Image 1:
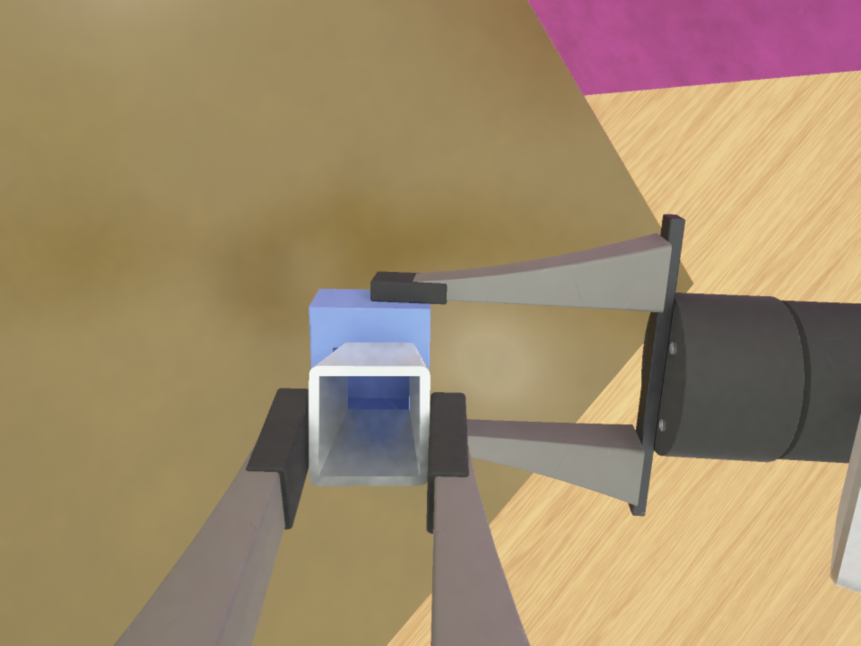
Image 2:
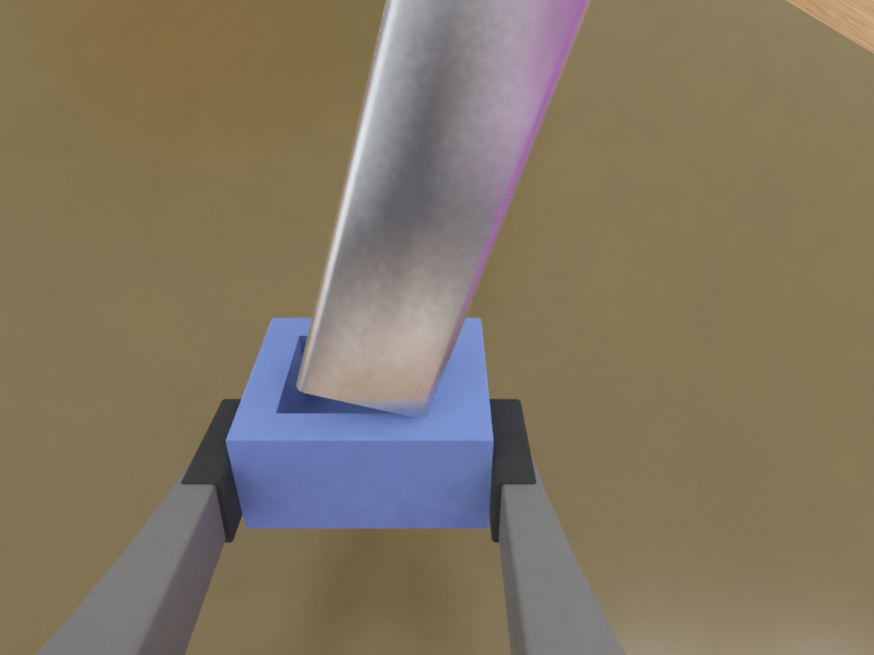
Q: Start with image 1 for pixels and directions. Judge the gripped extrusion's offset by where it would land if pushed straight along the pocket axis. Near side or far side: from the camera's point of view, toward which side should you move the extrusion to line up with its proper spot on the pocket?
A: Far side
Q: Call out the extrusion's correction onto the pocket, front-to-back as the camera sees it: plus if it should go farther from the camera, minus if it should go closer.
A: +4.9 mm
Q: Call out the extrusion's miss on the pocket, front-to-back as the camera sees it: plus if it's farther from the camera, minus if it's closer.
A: -4.9 mm
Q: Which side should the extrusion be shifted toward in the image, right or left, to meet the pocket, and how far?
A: Left, 2.6 mm
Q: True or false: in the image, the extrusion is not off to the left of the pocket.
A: True
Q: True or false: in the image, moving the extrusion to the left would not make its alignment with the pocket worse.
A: True
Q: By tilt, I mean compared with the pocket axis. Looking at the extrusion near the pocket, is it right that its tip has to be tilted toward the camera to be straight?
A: Yes
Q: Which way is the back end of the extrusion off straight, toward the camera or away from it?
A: Toward the camera, by 17°.
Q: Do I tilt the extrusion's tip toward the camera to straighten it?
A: Yes.
